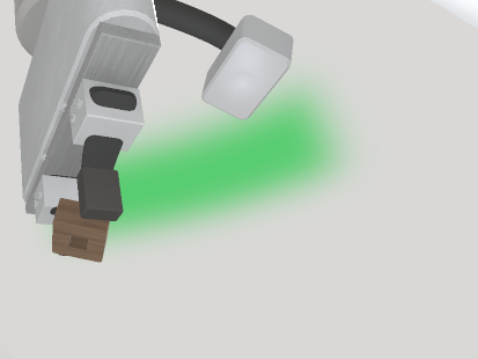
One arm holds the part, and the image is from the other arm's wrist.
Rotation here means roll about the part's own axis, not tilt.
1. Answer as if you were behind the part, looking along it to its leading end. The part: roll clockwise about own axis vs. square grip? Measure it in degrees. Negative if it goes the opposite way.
15.3

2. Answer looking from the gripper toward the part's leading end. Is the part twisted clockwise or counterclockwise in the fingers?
Clockwise
